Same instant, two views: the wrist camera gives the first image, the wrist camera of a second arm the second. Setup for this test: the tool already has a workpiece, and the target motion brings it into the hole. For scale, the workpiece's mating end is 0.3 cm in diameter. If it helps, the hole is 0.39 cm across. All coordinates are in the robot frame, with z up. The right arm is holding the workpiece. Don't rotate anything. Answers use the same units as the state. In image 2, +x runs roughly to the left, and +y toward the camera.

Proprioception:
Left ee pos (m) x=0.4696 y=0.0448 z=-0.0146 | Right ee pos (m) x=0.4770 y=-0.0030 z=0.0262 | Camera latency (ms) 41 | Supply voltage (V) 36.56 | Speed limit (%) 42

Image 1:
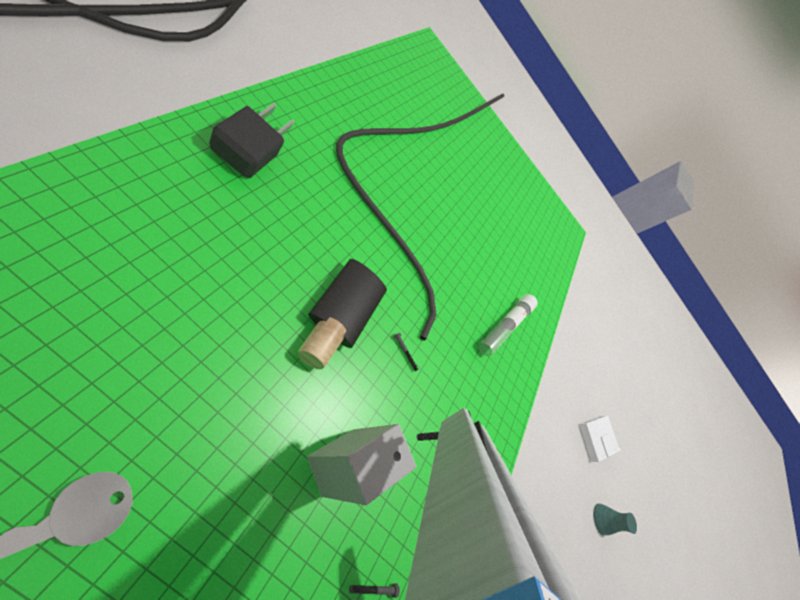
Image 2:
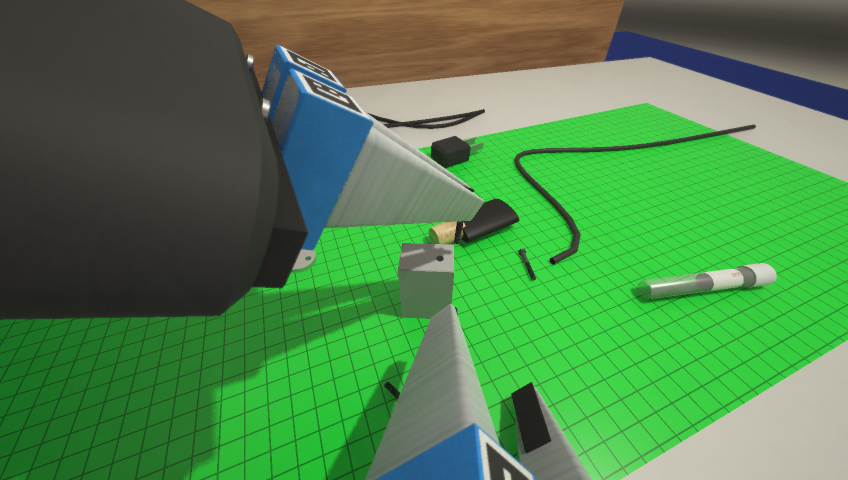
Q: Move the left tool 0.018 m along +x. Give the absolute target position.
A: x=0.4876 y=0.0448 z=-0.0146
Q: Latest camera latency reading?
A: 41 ms
